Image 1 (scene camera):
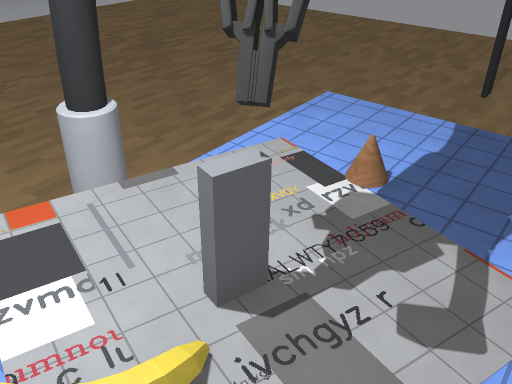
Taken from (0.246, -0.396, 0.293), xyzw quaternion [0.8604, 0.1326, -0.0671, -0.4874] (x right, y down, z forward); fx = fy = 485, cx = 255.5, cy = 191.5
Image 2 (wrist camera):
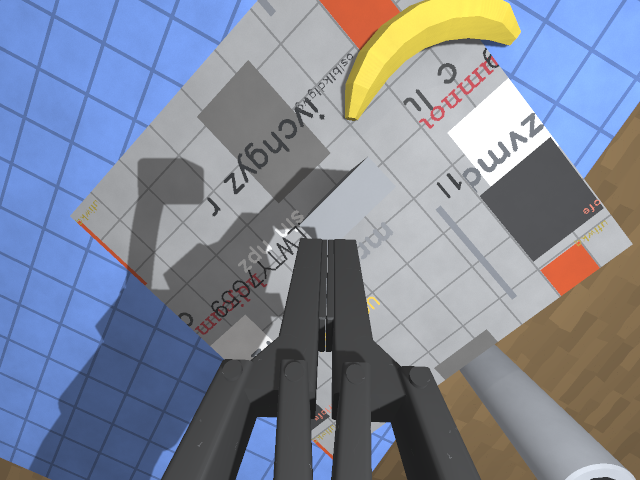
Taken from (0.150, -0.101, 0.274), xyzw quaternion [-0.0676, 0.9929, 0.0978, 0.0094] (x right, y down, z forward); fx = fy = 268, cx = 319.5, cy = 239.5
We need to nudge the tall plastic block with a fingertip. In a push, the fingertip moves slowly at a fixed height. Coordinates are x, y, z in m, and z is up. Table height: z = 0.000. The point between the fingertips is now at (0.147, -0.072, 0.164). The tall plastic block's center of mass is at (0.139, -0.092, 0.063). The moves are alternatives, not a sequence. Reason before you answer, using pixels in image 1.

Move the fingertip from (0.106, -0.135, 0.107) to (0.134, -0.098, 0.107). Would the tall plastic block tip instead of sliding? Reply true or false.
Center of mass: (235, 229)
Path: (170, 204) to (226, 185)
The push is 0.107 m up, and the edge of the base is 0.026 m past the center of mass.
Tipping takes table friction over about 0.2, and most tables have more.
Answer: true

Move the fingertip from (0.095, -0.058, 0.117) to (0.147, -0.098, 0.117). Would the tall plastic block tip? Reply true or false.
Center of mass: (235, 229)
Path: (198, 145) to (242, 176)
The push is 0.117 m up, and the edge of the base is 0.011 m past the center of mass.
Tipping takes table friction over about 0.1, and most tables have more.
Answer: true
